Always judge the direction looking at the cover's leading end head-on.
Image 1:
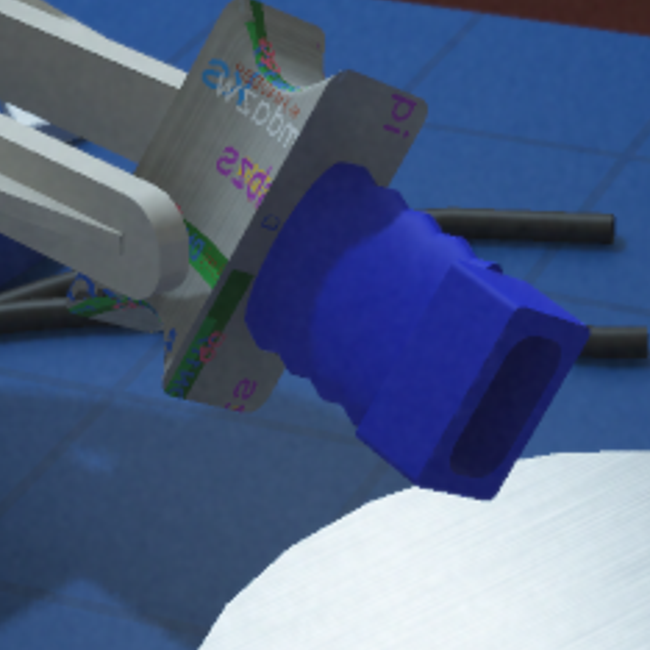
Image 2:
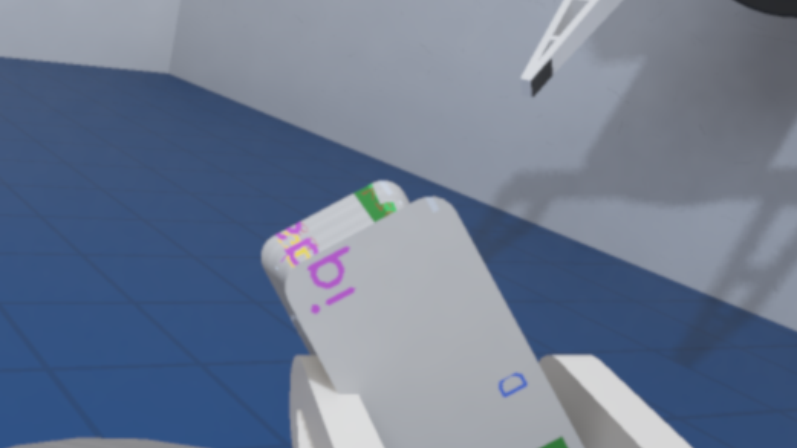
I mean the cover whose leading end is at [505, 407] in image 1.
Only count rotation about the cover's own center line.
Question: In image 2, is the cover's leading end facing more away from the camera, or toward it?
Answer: Away
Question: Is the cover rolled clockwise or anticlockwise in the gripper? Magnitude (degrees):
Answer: Clockwise, 28°
